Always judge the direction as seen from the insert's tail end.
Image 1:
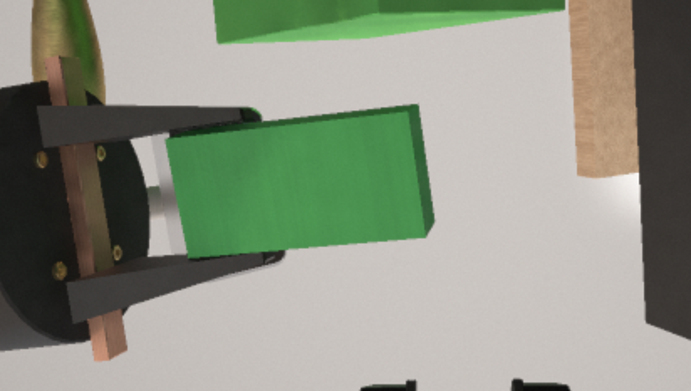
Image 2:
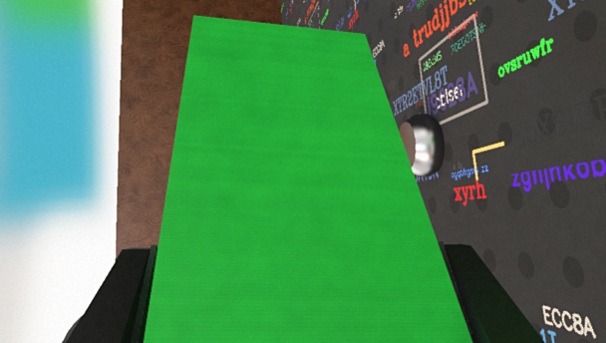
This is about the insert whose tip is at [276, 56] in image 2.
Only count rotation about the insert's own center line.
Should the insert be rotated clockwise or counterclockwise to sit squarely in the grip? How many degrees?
8° counterclockwise
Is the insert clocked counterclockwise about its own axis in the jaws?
no
